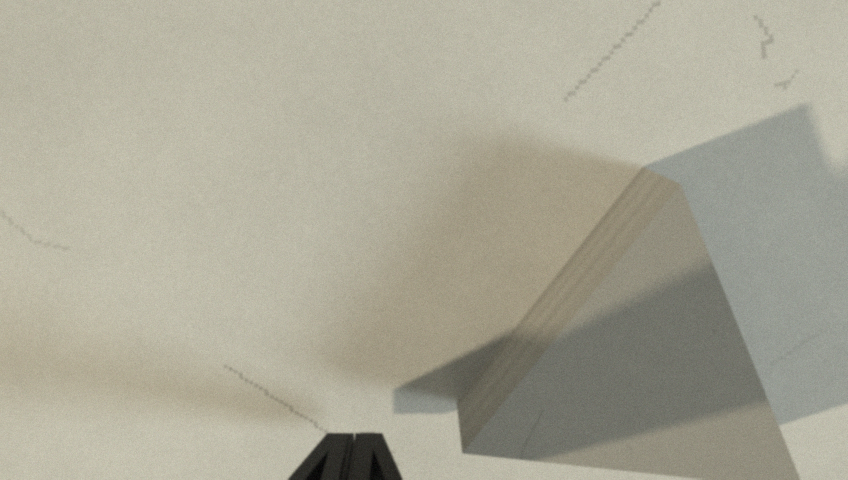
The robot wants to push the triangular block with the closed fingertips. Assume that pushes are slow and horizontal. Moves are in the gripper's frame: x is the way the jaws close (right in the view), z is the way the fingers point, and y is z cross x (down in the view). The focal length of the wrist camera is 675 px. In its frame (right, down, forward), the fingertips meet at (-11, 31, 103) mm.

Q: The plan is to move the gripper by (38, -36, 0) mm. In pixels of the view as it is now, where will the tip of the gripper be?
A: (620, 212)

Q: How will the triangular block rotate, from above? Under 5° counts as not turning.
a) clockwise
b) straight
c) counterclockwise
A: a

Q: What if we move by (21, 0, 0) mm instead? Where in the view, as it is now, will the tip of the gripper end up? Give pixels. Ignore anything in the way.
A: (494, 444)
